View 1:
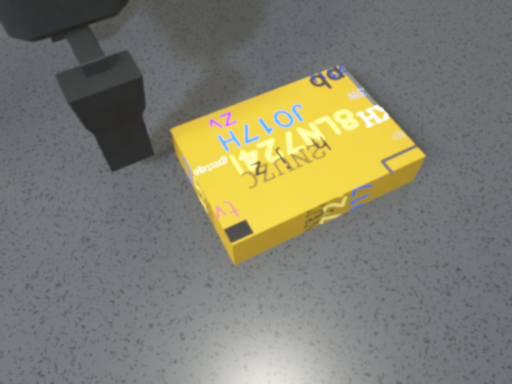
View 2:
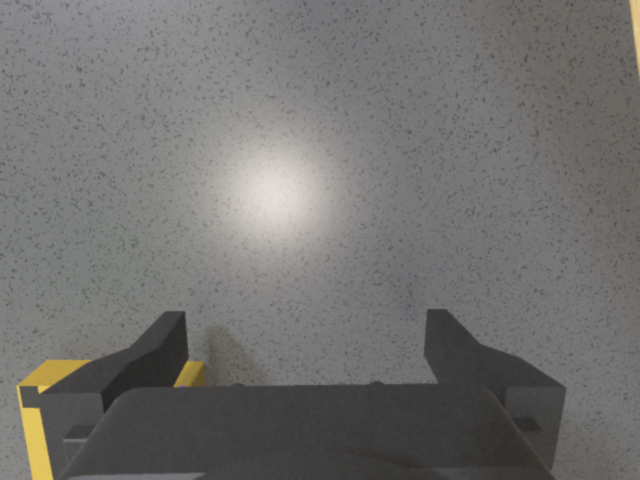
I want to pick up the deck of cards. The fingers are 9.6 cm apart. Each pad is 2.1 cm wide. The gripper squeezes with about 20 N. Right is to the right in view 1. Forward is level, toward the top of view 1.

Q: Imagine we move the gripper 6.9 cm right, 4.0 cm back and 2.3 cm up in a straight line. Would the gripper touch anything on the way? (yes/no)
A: no
